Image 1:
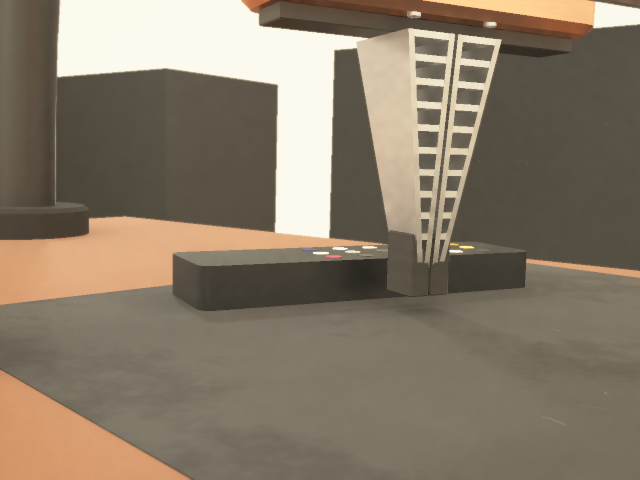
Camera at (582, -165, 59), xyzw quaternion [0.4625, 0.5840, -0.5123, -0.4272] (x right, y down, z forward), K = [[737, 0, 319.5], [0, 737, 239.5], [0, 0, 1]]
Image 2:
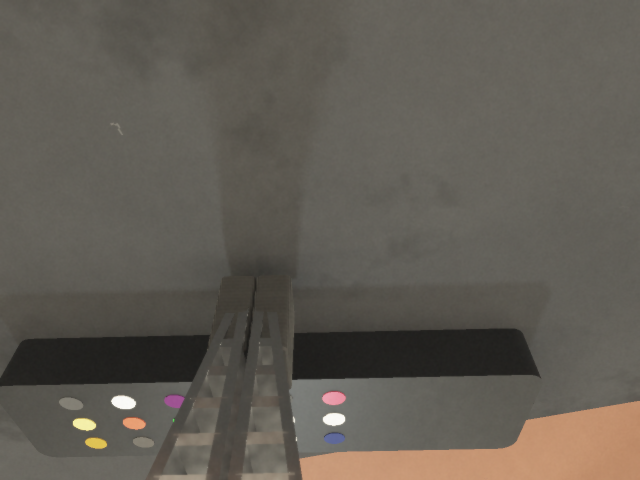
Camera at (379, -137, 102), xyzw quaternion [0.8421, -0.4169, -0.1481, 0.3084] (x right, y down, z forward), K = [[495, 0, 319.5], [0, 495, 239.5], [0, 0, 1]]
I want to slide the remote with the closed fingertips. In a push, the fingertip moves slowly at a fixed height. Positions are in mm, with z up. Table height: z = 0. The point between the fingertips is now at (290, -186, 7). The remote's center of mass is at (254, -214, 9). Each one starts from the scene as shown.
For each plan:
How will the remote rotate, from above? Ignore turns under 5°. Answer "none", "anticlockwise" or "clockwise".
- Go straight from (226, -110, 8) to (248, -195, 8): anticlockwise
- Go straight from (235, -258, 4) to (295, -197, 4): anticlockwise
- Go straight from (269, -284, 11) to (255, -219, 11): anticlockwise
